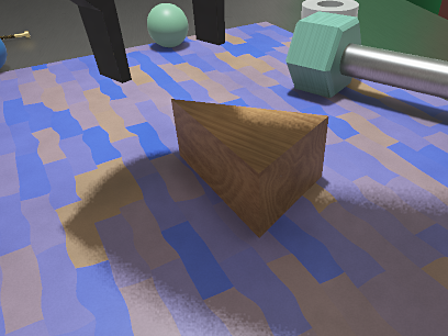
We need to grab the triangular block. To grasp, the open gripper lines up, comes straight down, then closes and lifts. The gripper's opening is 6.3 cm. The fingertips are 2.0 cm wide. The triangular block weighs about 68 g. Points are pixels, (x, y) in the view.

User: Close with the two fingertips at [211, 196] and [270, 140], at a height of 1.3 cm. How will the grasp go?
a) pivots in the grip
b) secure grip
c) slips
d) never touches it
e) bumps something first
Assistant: b
